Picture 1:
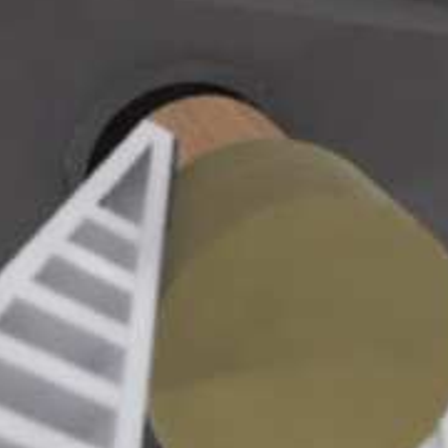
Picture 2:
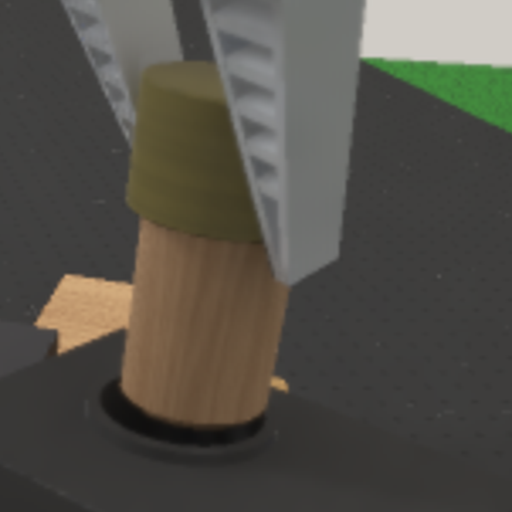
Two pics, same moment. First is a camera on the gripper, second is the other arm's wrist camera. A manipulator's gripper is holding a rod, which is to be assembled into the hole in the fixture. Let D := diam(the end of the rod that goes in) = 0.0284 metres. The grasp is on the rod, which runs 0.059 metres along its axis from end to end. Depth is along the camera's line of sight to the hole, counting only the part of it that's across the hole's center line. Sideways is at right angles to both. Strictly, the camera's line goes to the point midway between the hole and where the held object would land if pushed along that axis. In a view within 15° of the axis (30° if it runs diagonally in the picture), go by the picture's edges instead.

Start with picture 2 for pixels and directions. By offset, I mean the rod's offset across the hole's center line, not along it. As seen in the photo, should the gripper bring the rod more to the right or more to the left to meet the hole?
It should bring it more to the left.
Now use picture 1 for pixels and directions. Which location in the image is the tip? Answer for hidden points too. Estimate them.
(201, 182)
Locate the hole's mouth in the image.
(189, 183)
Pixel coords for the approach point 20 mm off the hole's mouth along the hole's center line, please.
(215, 228)
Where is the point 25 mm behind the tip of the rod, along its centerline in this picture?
(237, 239)
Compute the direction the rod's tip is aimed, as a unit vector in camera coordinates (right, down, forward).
[-0.26, -0.30, 0.92]
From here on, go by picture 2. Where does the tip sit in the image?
(192, 399)
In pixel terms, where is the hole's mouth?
(182, 406)
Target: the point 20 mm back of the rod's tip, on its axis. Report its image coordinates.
(208, 302)
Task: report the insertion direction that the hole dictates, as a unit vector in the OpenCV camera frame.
[-0.10, 0.86, 0.50]
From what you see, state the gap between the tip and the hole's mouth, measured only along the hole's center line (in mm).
1.7
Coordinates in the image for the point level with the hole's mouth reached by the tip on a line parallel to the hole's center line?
(191, 407)
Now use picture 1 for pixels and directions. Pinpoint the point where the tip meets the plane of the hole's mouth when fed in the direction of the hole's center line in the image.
(199, 178)
